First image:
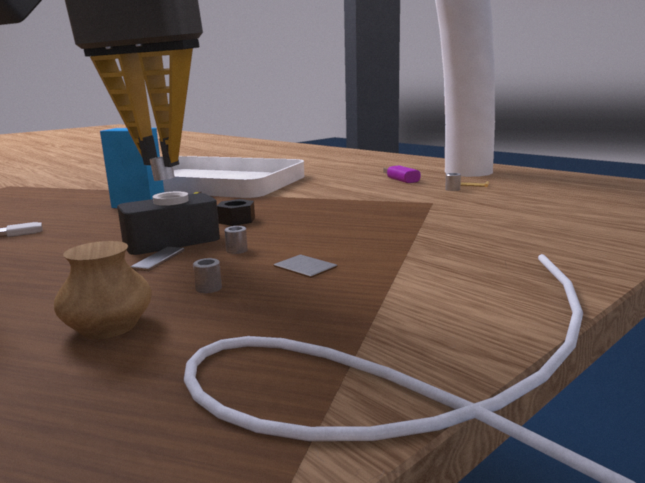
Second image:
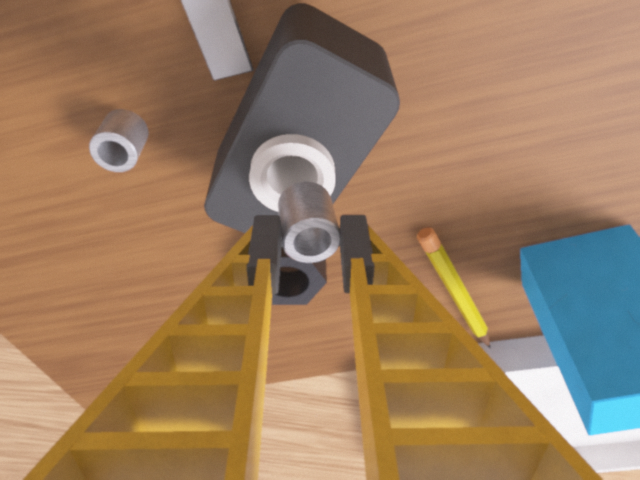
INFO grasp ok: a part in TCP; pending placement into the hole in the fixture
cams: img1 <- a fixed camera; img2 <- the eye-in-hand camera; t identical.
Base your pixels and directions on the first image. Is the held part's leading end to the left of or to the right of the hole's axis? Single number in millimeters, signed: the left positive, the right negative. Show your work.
Leading end at (164, 178), hole at (170, 195)
Gap along the axis ≈ 13.4 mm
Pushed straight in, it lands at (166, 194)
Its miss has a component of 3.9 px to the left
Scale that way ≈ 1.25 px/mm
Offset = 3.9 / 1.25 = 3.1 mm
Answer: 3.1
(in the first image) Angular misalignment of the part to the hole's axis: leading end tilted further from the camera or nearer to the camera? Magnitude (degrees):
Nearer, 5°
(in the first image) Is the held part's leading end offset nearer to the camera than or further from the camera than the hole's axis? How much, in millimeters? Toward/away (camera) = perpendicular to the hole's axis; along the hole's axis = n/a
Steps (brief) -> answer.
The first image: leading end at (164, 178), hole at (170, 195)
The second image: leading end at (304, 204), hole at (292, 180)
Let g be the gap along the axis, d the offset away from the first image's camera, and s the offset to the right in the first image
s ≈ -3.1 mm
In the first image it looks 13.7 mm out along the axis: 0.98 g + 0.2 d = 13.7
In the second image it looks 4.0 mm across the axis (right is positive): 0.79 d - 0.61 s = 4.0
Solving: g = 13.4 mm, d = 2.7 mm
Answer: Further, 2.7 mm
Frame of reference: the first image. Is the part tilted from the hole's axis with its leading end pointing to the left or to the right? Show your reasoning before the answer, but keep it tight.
Leading end at (164, 178)
10 mm back along its center line: (162, 166)
If it were straight, that would be at (163, 166)
The difference has a component of 1.1 px to the left
At about 1.27 px/mm, that's 1.1 / 1.27 = 0.9 mm
Its tail end leans asin(0.9 / 10) = 5° that way, so its leading end points to the right
Answer: Right
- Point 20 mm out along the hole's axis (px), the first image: (167, 171)
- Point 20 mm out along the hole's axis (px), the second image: (290, 219)
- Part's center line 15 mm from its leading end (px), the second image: (311, 235)
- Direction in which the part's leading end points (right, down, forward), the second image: [-0.15, -0.66, 0.74]
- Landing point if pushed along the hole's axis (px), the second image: (304, 179)
